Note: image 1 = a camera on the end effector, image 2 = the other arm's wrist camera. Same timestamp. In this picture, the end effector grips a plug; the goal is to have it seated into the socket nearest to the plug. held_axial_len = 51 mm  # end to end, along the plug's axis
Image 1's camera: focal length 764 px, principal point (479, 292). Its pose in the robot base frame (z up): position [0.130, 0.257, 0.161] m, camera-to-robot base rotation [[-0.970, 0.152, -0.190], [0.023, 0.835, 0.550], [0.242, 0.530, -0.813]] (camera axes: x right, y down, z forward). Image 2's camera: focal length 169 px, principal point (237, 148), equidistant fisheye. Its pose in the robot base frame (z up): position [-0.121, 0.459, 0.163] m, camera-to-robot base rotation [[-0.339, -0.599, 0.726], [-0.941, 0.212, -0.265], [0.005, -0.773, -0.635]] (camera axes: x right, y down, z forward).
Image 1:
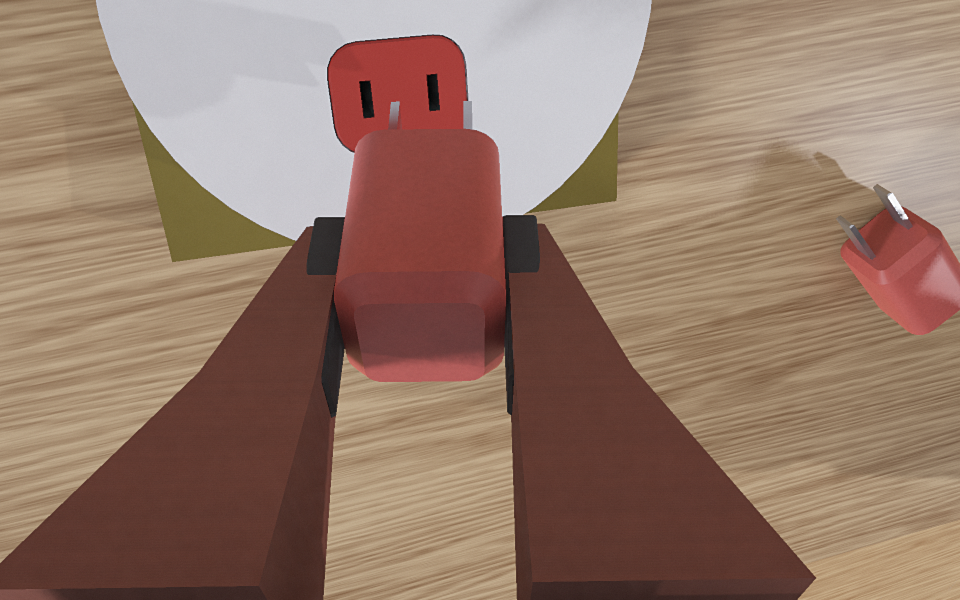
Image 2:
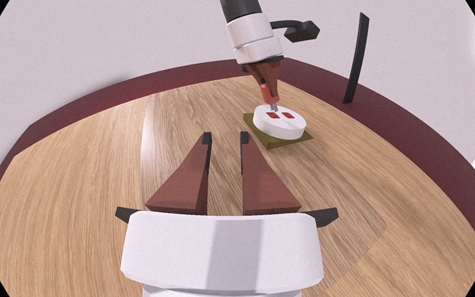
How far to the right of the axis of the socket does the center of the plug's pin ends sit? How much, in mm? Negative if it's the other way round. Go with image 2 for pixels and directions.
1
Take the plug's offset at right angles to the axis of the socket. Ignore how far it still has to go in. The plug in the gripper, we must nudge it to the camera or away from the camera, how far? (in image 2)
Away from the camera, 4 mm.
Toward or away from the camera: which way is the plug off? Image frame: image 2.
Toward the camera
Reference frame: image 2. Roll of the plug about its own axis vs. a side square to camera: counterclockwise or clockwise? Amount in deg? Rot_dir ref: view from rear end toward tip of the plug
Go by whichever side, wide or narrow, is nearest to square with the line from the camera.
Can't tell exactly from this view: somewhere between 13 degrees clockwise and 45 degrees counterclockwise. I'd look again from closer, or from another side.
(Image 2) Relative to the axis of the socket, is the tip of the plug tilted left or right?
Right
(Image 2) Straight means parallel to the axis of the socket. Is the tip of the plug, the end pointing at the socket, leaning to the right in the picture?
Yes
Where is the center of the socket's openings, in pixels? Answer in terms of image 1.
(400, 96)
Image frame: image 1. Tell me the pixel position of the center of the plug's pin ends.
(432, 115)
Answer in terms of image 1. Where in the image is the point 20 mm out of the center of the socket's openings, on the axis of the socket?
(417, 117)
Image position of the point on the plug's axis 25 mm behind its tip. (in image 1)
(428, 210)
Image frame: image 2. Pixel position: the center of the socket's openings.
(273, 115)
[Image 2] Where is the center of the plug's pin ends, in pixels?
(274, 110)
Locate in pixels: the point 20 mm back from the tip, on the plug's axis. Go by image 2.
(272, 100)
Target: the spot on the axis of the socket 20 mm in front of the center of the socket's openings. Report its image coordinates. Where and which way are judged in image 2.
(275, 105)
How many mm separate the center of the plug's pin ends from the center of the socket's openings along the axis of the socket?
11 mm
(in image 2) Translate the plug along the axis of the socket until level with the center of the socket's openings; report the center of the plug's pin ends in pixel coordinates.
(273, 116)
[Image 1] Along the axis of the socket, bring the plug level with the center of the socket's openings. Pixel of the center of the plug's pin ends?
(421, 103)
